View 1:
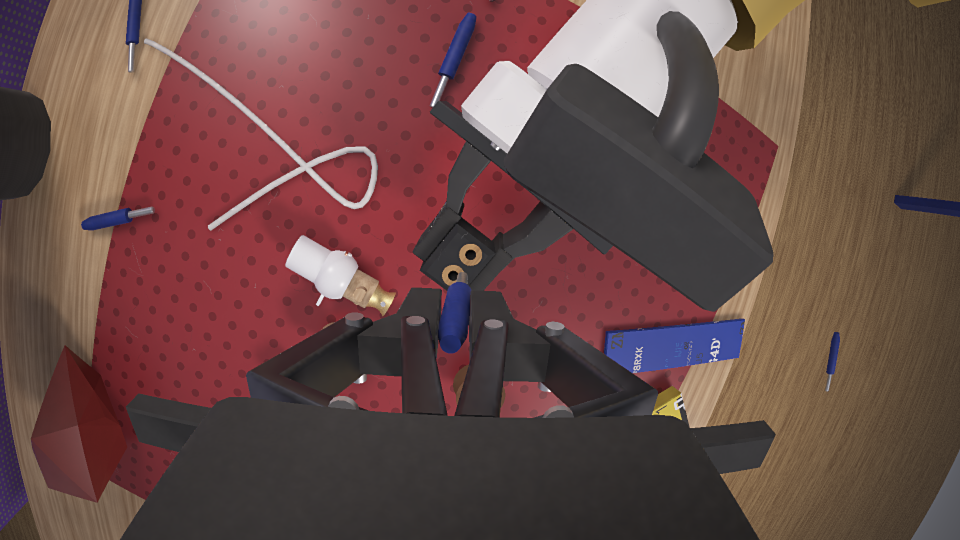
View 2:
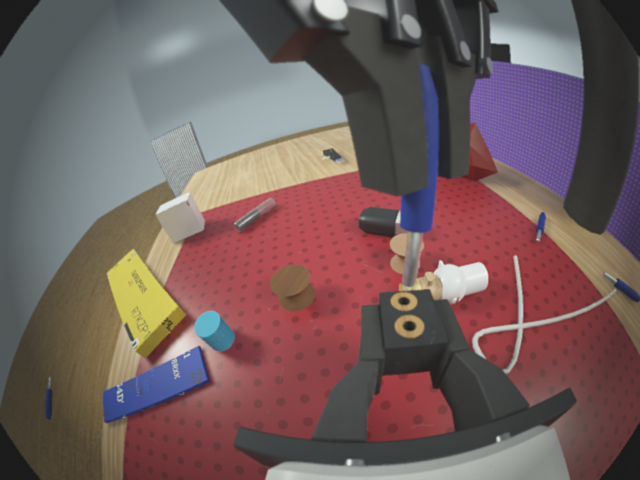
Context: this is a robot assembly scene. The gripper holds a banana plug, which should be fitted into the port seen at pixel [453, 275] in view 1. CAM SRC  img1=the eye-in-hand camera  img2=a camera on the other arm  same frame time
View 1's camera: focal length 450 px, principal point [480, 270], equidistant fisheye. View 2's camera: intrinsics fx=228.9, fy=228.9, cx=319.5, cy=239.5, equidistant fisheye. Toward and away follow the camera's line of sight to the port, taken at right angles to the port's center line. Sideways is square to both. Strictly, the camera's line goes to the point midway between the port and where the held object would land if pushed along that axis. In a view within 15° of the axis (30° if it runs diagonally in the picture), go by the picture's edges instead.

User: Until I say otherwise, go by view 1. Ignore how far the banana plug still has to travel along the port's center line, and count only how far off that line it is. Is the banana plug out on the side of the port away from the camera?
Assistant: No
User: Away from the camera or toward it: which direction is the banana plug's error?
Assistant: Toward the camera.
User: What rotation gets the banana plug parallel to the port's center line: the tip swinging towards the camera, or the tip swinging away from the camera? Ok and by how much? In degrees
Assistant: 0.7° towards
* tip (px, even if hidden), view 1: [462, 276]
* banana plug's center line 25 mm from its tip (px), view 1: [458, 301]
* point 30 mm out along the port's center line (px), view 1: [448, 305]
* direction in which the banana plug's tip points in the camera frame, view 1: [0.02, -0.30, 0.95]
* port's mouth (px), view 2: [404, 301]
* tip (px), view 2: [408, 284]
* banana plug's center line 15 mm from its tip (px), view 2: [414, 236]
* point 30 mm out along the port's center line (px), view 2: [411, 216]
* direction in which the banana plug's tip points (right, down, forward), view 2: [0.09, 0.88, 0.46]
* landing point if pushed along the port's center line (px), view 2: [404, 313]
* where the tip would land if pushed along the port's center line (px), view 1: [463, 266]
